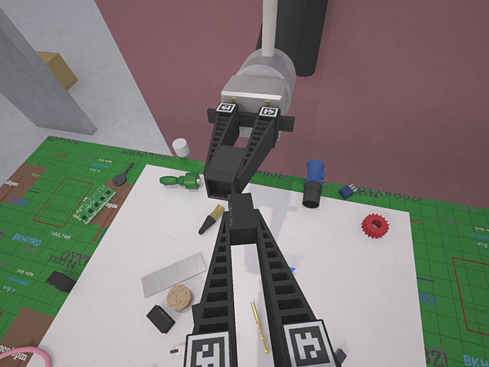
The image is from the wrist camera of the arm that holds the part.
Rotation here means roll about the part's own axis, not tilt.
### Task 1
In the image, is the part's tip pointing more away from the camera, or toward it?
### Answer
away

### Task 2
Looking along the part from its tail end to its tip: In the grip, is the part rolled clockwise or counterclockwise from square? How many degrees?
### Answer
0°
